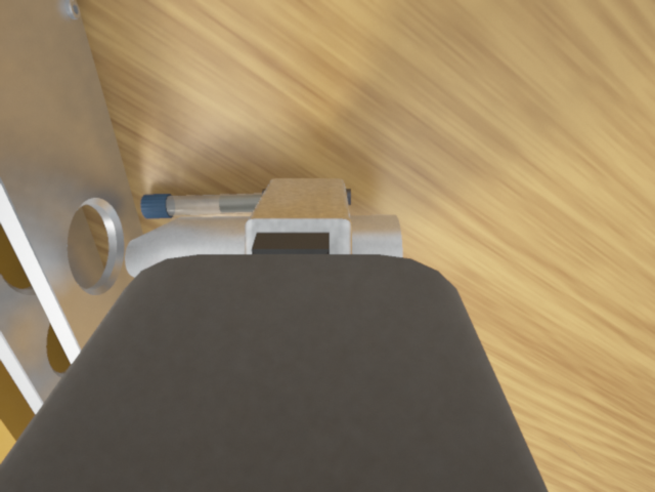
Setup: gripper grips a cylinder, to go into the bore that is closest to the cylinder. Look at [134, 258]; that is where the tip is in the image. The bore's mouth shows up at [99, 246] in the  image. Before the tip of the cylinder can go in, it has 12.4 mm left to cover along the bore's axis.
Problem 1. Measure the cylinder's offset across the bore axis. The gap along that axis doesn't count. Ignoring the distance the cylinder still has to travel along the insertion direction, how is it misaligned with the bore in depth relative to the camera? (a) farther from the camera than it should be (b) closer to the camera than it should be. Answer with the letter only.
a
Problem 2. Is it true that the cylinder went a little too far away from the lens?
Yes
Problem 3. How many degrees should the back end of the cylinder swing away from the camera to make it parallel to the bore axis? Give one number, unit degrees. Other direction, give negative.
0
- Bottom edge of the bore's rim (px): [98, 289]
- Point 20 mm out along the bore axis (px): [154, 246]
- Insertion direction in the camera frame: [-1.00, 0.00, 0.00]
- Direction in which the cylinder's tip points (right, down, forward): [-1.00, 0.01, 0.01]
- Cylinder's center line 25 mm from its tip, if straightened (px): [203, 258]
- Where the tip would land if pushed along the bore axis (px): [100, 258]
